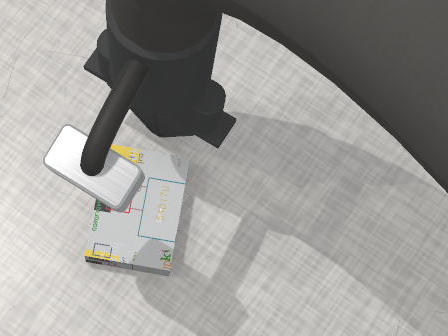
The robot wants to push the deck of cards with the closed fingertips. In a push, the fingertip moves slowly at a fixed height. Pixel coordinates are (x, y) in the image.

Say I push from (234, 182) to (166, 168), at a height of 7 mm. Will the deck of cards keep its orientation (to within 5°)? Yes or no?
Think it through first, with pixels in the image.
In the image, it goes mostly left.
The center of mass is at (138, 209).
The push's line passes above the center of mass.
Pushing left, above the center of mass, turns it counterclockwise.
Answer: No
